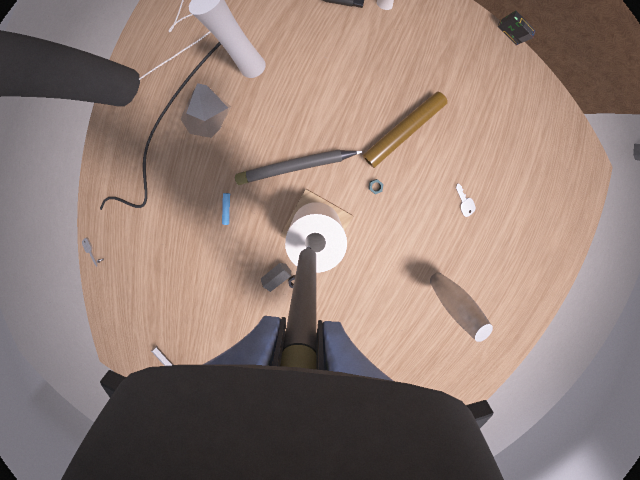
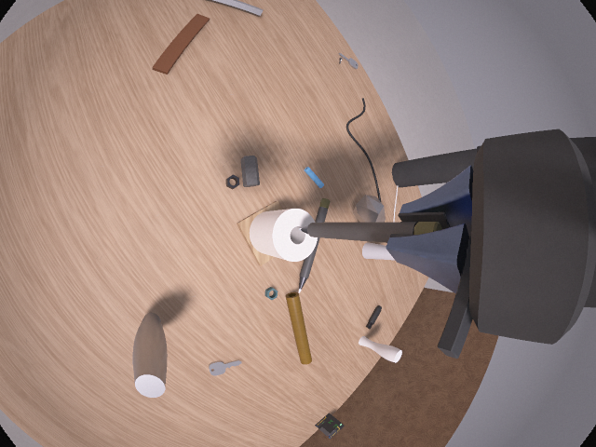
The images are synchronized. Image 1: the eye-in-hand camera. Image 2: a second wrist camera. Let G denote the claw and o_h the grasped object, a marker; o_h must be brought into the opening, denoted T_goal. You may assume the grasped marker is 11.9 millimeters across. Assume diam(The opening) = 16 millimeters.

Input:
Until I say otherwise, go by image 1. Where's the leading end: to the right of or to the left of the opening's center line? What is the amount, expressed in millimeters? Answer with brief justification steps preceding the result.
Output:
Leading end at (308, 246), opening at (315, 242)
Gap along the axis ≈ 1.7 mm
Pushed straight in, it lands at (308, 245)
Its miss has a component of 6.3 px left
Scale that way ≈ 1.33 px/mm
Offset = 6.3 / 1.33 = 4.7 mm
So: 4.7 mm left

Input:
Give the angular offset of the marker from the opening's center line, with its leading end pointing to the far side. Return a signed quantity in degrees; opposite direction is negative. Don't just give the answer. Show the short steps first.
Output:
If it were straight, the marker would be seen about 20° from end-on
It's seen about 20° from end-on
Its tail end leans 20 - 20 = 0°
So: 0

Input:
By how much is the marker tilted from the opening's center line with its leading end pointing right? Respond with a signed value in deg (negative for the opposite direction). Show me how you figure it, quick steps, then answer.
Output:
Leading end at (308, 246)
50 mm back along its center line: (306, 276)
If it were straight, that would be at (306, 276)
The difference has a component of 0.0 px right
At about 1.8 px/mm, that's 0.0 / 1.8 = 0.0 mm
Its tail end leans asin(0.0 / 50) = 0° that way
So: 0

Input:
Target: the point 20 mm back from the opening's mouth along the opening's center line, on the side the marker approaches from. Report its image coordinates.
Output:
(315, 252)

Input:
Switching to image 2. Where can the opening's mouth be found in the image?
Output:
(297, 235)

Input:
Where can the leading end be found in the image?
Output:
(299, 229)

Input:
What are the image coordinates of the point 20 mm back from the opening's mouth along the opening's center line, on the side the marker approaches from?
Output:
(311, 236)

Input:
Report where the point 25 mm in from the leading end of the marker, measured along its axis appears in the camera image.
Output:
(317, 229)

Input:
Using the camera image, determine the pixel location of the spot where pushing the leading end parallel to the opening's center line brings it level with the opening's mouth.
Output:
(298, 229)
